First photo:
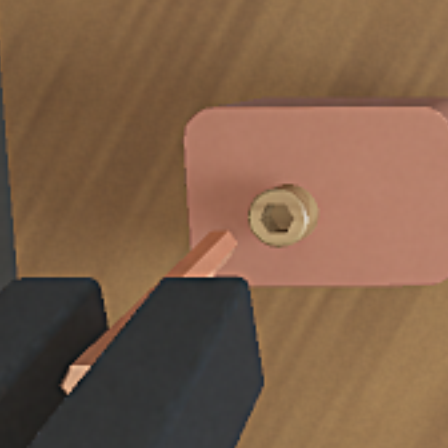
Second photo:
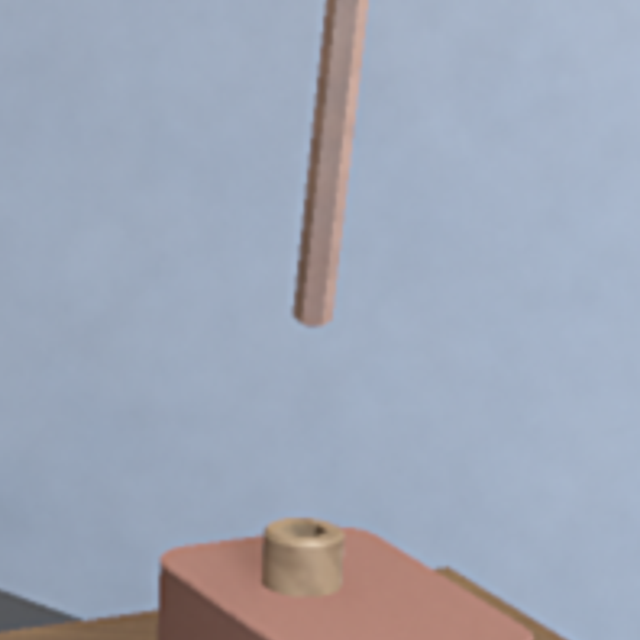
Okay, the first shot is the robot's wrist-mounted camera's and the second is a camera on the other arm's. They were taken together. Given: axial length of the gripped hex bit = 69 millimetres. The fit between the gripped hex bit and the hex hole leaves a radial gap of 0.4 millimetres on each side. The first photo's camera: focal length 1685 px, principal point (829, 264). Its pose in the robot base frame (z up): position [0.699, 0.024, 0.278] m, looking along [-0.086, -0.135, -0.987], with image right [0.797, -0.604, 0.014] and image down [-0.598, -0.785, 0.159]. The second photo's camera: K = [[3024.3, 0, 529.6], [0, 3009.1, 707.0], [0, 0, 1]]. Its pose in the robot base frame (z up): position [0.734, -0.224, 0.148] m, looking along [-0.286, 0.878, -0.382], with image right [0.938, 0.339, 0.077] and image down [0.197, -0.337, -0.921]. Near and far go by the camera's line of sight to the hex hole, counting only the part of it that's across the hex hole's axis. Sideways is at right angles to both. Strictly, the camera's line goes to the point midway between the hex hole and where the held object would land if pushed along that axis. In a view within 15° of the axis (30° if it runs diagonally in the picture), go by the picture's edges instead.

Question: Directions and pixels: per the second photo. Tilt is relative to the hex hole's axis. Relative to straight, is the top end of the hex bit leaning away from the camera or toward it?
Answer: It leans 9 degrees toward the camera.
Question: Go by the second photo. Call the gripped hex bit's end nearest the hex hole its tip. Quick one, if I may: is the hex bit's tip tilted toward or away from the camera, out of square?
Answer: Away
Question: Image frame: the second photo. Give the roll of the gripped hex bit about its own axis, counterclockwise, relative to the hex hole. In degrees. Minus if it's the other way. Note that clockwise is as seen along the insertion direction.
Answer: 0
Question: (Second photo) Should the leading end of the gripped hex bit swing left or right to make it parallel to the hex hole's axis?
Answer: right
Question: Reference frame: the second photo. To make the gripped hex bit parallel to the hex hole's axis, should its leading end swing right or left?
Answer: right
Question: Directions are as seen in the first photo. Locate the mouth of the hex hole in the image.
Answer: (276, 218)
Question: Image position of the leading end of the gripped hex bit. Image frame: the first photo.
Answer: (221, 243)
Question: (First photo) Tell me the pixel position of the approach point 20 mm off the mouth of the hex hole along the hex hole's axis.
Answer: (228, 239)
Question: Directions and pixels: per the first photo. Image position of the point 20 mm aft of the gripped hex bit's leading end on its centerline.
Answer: (191, 274)
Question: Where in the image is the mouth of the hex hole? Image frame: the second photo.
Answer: (304, 529)
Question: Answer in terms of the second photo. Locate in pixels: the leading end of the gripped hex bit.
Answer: (312, 320)
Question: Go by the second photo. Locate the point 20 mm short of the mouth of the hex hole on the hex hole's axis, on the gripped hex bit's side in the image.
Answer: (313, 340)
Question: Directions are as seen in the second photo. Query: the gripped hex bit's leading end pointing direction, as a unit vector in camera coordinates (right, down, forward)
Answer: [-0.14, 0.84, 0.52]
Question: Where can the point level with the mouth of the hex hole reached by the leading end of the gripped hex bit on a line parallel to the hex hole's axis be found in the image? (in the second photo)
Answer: (301, 529)
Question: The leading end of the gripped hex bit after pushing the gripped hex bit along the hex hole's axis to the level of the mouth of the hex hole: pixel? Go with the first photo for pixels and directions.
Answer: (275, 220)
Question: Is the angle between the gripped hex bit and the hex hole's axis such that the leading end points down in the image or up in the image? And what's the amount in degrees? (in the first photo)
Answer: up, 5°
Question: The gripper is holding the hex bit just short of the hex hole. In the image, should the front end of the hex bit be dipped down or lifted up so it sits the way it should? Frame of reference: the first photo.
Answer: down
